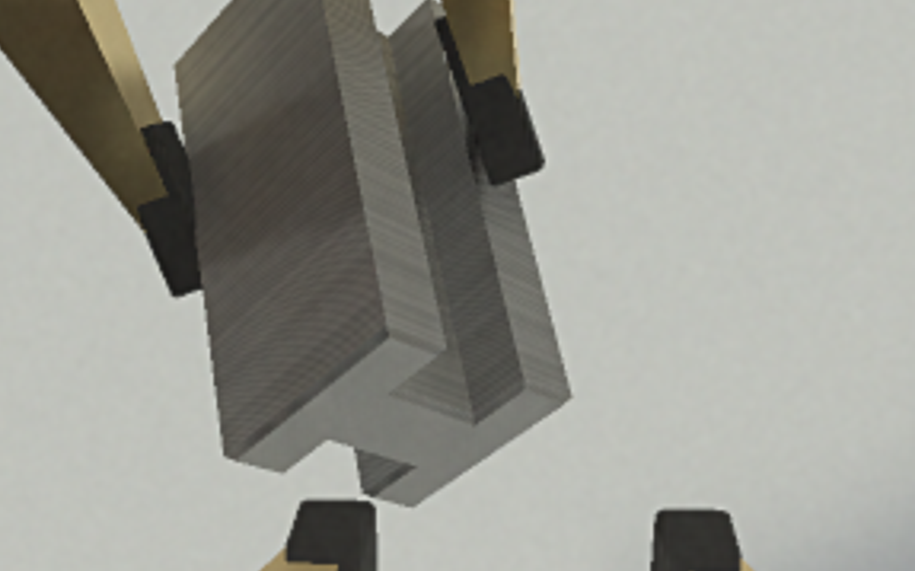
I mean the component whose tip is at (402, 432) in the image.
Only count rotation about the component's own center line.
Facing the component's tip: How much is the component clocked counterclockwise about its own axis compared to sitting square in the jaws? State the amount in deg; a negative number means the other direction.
29

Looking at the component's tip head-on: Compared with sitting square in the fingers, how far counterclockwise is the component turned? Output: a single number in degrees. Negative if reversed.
29

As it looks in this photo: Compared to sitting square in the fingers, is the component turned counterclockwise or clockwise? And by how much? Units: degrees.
counterclockwise, 29°
